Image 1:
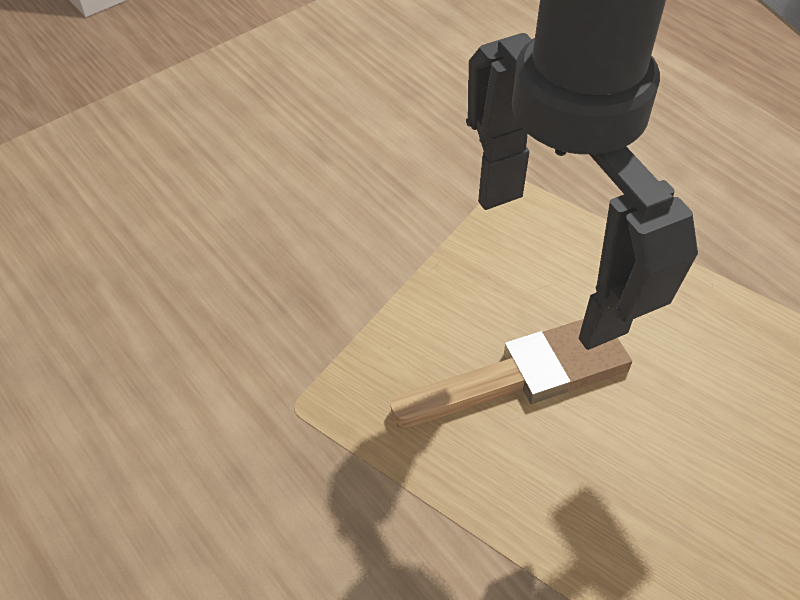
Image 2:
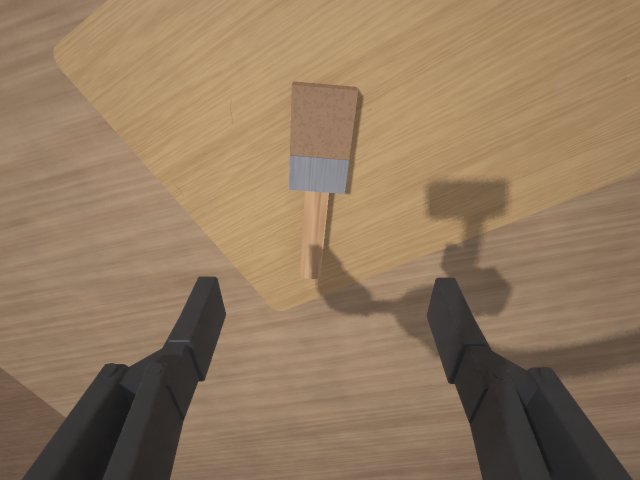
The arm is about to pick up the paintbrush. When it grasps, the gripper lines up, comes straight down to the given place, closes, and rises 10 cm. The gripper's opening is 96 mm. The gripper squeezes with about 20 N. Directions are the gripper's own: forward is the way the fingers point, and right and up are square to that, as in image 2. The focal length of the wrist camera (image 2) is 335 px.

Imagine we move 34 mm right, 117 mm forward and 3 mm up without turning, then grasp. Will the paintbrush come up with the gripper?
No.
